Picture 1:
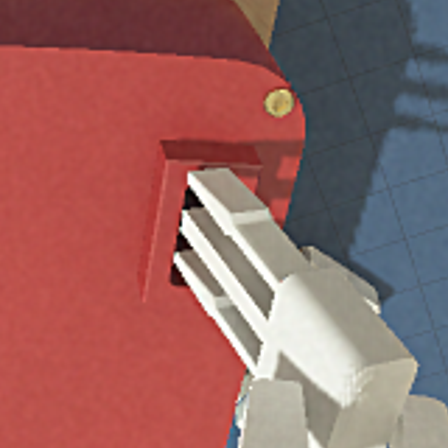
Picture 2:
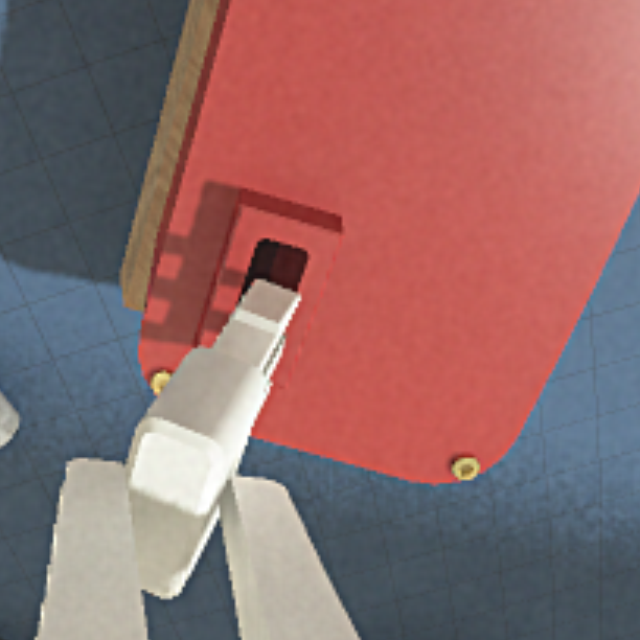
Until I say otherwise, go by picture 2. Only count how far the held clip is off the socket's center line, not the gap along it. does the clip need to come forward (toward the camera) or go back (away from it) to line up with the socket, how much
forward, 4 mm

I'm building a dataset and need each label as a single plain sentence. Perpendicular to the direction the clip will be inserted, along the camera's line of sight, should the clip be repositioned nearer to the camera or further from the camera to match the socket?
It should be repositioned nearer to the camera.

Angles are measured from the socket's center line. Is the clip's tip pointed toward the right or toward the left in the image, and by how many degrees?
Toward the right, 14°

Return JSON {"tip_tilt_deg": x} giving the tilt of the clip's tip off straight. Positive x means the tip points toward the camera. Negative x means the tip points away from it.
{"tip_tilt_deg": -6}

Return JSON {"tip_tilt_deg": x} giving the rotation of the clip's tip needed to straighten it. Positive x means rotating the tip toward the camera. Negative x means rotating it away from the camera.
{"tip_tilt_deg": 6}
